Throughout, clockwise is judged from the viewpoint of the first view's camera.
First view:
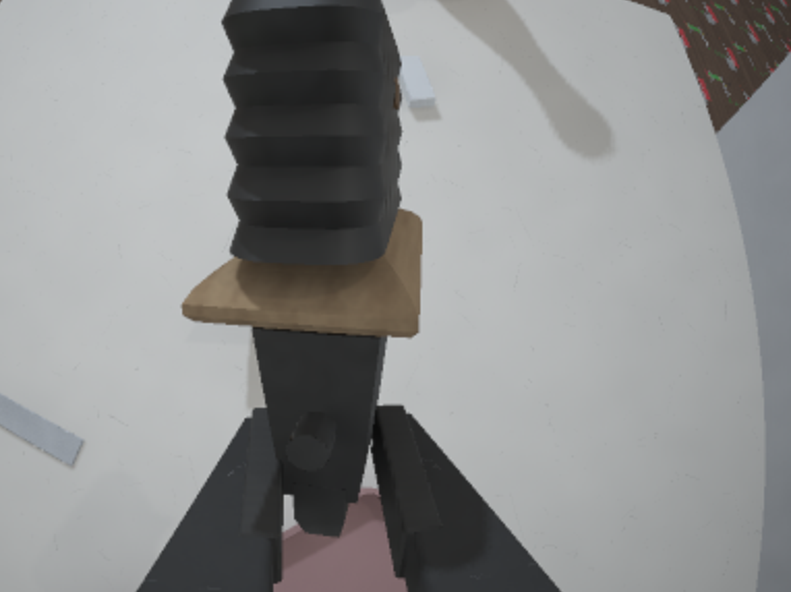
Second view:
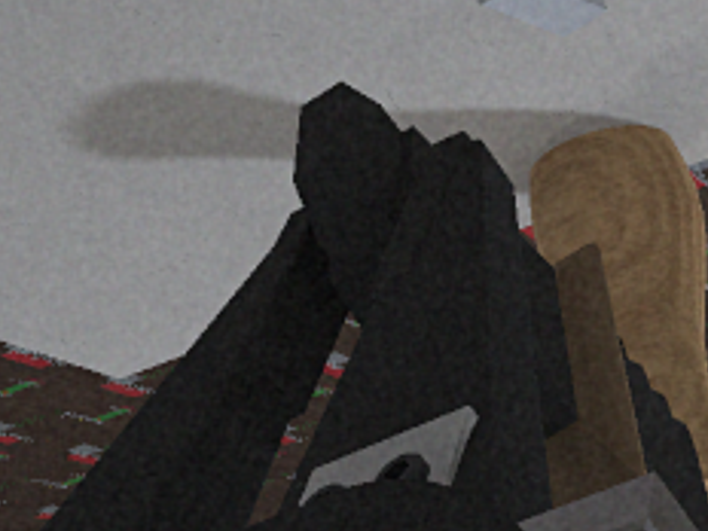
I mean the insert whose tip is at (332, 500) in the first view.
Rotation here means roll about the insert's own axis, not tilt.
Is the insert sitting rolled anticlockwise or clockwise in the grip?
Clockwise
